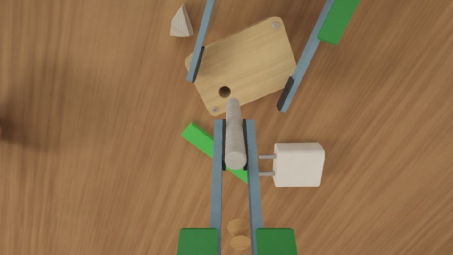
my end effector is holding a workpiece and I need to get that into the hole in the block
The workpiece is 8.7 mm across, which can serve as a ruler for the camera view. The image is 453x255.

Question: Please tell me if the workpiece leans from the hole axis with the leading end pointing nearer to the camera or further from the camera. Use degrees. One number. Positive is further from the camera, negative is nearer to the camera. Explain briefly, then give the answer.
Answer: If it were straight, the workpiece would be seen about 18° from end-on
It's seen about 18° from end-on
Its back end leans 18 - 18 = 0°
=> 0
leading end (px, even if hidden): (233,103)
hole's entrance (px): (224,92)
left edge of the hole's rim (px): (218,92)
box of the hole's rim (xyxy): [218, 86, 231, 98]
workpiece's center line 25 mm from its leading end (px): (233,117)
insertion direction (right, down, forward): [0.00, -0.41, 0.91]
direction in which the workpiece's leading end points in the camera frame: [0.01, -0.41, 0.91]
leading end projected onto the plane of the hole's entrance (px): (232,92)
